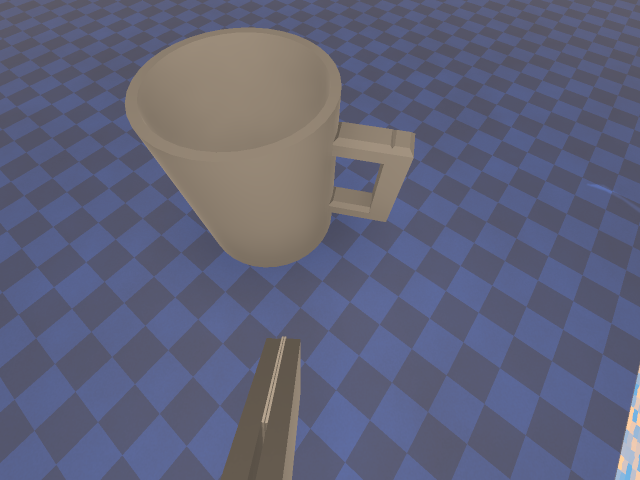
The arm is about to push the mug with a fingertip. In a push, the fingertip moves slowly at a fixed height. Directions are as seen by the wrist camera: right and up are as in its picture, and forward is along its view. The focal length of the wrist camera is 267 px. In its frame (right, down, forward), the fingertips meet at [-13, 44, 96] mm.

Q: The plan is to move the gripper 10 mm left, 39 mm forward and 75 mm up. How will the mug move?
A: It slides along with almost no turn.

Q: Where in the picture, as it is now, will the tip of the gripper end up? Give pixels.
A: [275, 178]

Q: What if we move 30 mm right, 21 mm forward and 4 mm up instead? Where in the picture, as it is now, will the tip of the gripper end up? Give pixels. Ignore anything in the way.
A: [359, 332]

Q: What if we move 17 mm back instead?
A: [276, 389]

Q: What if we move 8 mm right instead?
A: [306, 362]
